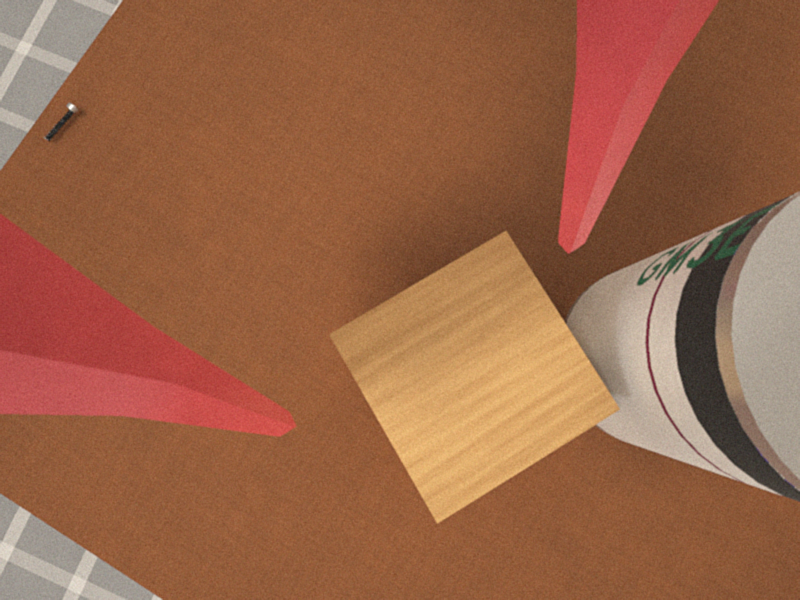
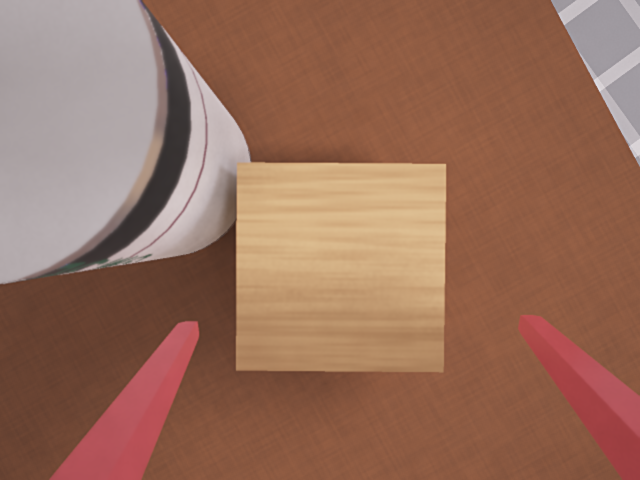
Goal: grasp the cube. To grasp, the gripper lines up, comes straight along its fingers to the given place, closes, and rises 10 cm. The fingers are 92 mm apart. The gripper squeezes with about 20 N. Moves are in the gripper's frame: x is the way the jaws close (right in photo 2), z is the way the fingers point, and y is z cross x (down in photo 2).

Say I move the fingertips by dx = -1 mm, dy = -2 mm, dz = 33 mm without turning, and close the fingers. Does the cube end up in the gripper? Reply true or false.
true

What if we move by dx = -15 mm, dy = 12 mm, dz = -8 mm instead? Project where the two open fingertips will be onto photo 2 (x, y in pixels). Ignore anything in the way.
(144, 382) and (472, 376)

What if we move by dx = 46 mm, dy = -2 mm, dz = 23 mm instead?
(353, 283) and (630, 277)

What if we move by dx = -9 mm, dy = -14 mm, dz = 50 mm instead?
(205, 225) and (445, 220)

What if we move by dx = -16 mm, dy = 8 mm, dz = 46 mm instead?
(191, 282) and (425, 278)

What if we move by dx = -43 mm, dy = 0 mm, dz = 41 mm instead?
(112, 270) and (357, 265)

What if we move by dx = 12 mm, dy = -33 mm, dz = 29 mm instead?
(247, 191) and (532, 185)

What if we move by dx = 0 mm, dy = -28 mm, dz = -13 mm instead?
(169, 256) and (560, 248)

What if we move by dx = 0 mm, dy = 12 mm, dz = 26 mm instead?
(221, 315) and (482, 310)
